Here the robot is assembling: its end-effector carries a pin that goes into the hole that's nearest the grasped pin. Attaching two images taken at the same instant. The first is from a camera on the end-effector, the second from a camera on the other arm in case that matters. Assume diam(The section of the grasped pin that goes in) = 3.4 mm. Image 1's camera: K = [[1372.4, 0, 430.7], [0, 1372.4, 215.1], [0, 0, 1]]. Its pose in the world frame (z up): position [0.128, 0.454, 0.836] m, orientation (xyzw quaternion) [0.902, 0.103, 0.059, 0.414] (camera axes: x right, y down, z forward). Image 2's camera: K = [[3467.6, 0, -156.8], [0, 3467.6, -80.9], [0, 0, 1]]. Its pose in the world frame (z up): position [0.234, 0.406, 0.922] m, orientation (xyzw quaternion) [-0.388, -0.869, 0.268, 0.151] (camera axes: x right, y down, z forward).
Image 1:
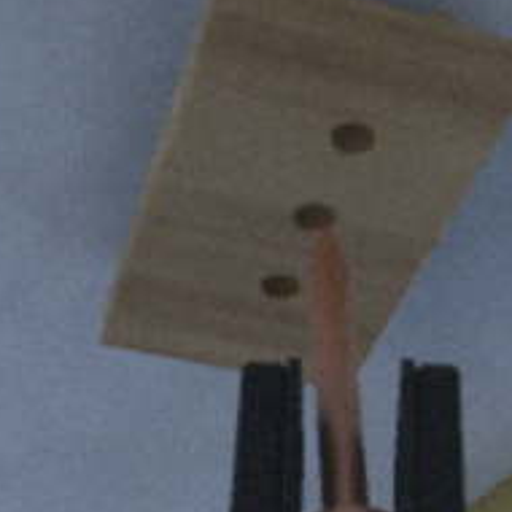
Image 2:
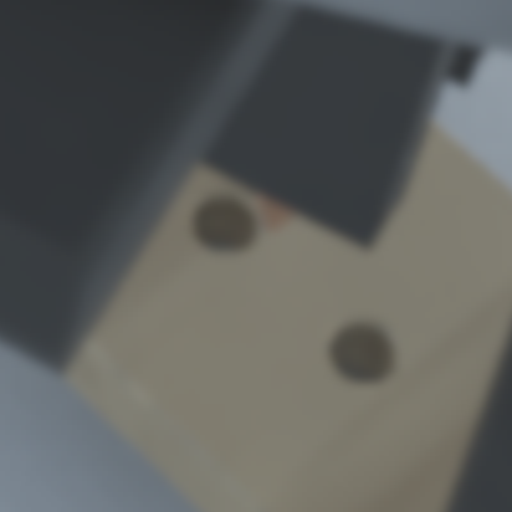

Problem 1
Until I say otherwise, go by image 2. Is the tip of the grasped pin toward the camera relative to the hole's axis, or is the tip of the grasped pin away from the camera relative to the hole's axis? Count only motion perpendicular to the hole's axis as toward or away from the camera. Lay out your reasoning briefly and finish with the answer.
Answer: Image 2: tip at (271, 228), hole at (225, 222)
Image 1: tip at (325, 227), hole at (315, 219)
Let g be the gap along the axis, d the offset away from image 2's camera, and s the offset to the right in image 2
s ≈ 2.4 mm
In image 2 it looks 0.3 mm out along the axis: 0.53 g + 0.85 d - 0.01 s = 0.3
In image 1 it looks 0.6 mm out along the axis: 0.76 g + 0.17 d - 0.62 s = 0.6
Solving: g = 3.1 mm, d = -1.5 mm
Answer: Toward

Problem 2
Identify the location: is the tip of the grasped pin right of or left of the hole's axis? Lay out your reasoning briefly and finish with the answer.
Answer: Tip at (271, 228), hole at (225, 222)
Gap along the axis ≈ 3.2 mm
Pushed straight in, it lands at (262, 258)
Its miss has a component of 45.0 px right
Scale that way ≈ 18.43 px/mm
Offset = 45.0 / 18.43 = 2.4 mm
Answer: Right
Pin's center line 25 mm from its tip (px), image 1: (344, 489)
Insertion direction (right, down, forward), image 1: [-0.02, -0.76, 0.65]
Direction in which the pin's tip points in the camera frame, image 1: [-0.10, -0.74, 0.66]
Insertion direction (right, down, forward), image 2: [-0.05, 0.58, 0.81]
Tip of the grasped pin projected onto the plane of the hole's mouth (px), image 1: (326, 199)

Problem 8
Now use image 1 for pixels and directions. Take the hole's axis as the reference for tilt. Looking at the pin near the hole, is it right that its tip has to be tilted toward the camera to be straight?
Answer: Yes

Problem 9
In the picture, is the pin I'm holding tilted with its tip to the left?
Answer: Yes

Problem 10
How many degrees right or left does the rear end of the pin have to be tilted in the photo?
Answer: 5° left.
